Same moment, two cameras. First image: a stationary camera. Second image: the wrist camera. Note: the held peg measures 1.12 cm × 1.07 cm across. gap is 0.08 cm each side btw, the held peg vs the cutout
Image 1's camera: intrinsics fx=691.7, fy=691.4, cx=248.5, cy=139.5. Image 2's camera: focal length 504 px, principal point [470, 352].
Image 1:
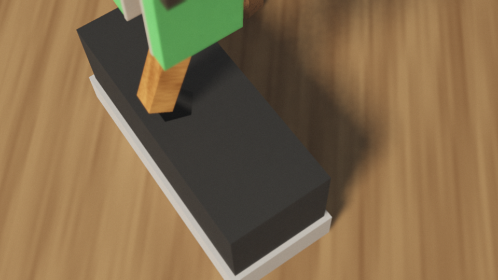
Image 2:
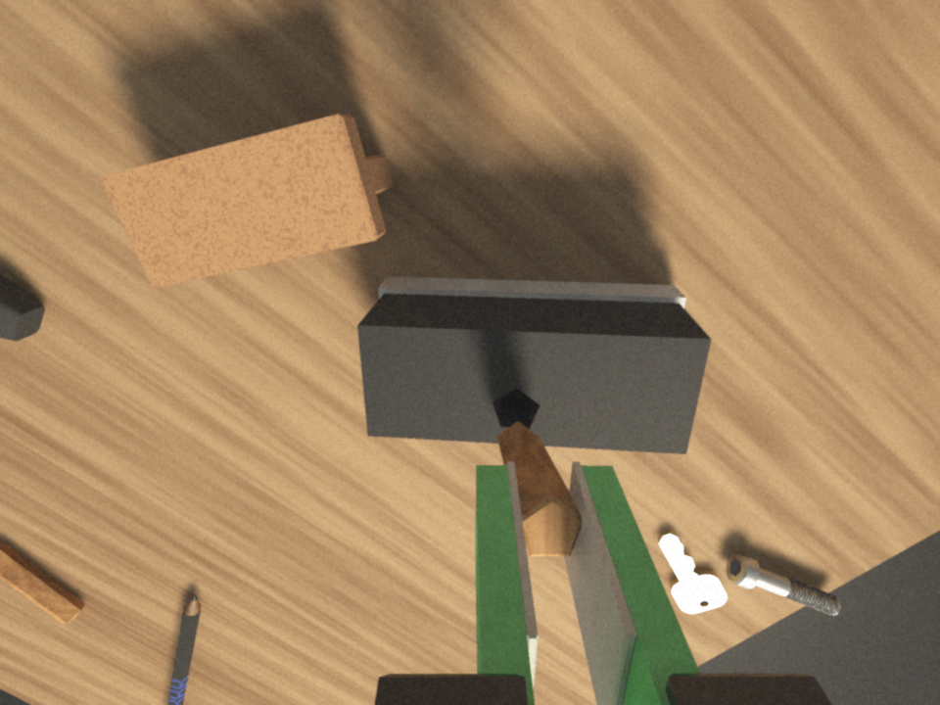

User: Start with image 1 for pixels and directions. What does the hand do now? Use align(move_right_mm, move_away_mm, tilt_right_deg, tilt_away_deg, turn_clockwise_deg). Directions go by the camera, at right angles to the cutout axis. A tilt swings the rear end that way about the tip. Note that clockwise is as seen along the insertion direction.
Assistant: align(4.7, 2.4, -19, 0, 0)
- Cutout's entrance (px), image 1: [173, 103]
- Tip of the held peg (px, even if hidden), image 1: [156, 100]
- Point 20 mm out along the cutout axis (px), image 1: [165, 65]
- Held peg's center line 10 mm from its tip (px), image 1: [163, 79]
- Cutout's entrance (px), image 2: [515, 410]
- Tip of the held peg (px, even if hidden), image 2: [517, 442]
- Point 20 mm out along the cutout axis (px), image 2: [514, 453]
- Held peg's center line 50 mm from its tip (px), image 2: [551, 530]
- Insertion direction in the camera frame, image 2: [0.09, -0.41, 0.91]
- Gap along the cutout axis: 7.6 mm
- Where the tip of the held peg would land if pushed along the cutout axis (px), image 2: [517, 426]
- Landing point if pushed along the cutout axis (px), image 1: [160, 113]
